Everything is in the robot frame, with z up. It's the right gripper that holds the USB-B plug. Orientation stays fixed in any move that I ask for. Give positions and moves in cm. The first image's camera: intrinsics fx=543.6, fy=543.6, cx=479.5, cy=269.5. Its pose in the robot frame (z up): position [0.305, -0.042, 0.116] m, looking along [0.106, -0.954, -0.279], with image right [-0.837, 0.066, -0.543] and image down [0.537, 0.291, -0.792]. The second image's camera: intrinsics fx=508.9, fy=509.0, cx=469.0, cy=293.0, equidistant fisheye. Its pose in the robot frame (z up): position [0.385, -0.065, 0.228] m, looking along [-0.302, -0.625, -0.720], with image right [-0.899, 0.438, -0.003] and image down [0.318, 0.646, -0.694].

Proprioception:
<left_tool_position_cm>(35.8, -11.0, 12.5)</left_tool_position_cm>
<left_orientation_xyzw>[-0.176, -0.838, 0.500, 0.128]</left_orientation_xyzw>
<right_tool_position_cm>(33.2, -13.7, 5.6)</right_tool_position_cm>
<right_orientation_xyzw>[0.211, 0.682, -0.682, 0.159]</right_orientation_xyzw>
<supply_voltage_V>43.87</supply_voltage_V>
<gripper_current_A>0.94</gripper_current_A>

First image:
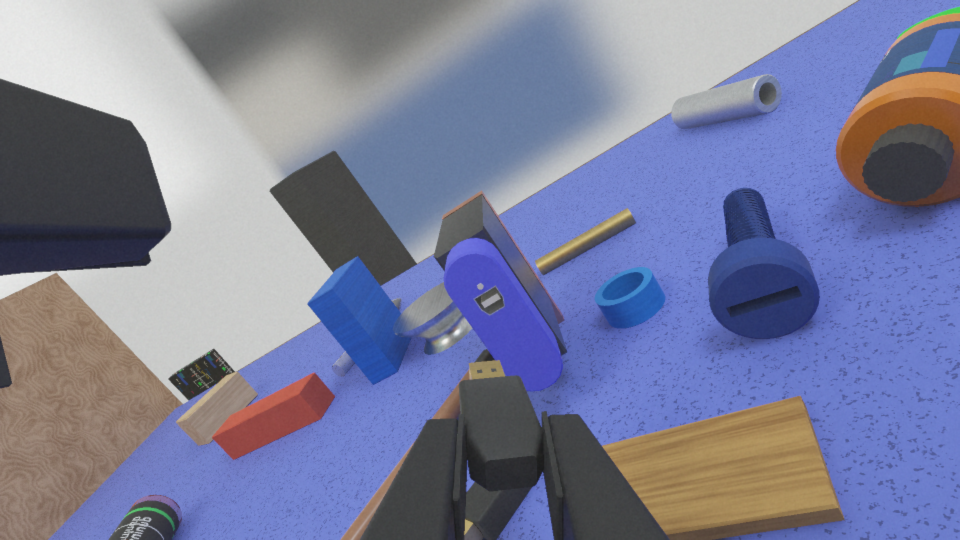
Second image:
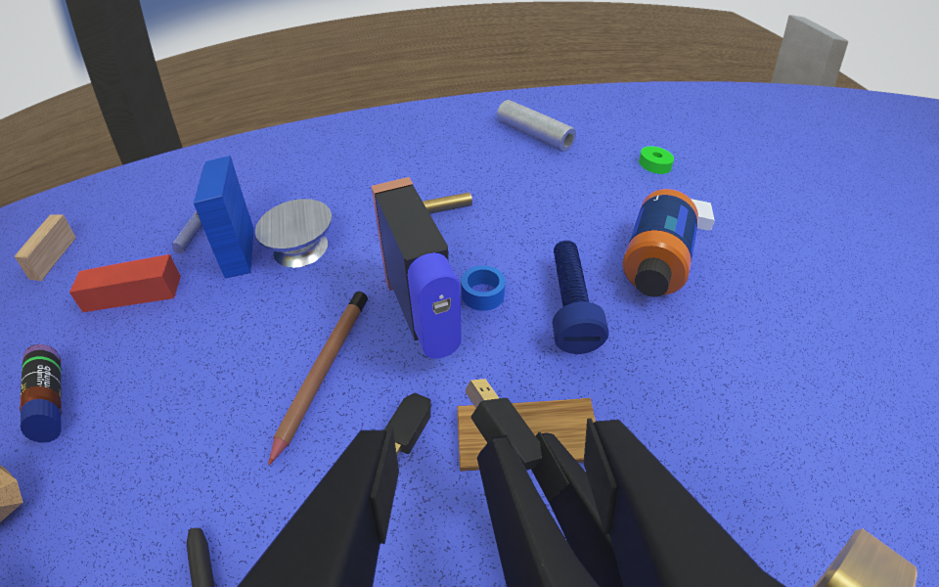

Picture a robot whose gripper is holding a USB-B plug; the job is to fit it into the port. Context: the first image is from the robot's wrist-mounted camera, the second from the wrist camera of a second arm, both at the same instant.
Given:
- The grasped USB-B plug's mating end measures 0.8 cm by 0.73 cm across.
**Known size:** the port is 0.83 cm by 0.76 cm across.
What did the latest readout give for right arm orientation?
[0.211, 0.682, -0.682, 0.159]
